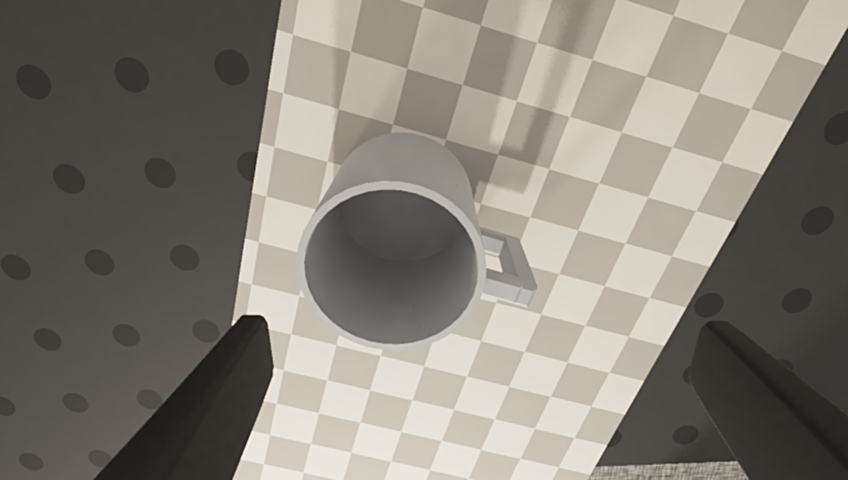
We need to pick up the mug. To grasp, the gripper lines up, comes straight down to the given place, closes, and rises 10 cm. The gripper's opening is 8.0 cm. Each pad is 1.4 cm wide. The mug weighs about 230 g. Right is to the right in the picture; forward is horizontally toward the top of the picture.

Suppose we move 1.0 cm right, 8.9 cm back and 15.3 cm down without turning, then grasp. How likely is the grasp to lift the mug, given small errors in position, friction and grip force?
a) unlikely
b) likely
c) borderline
a
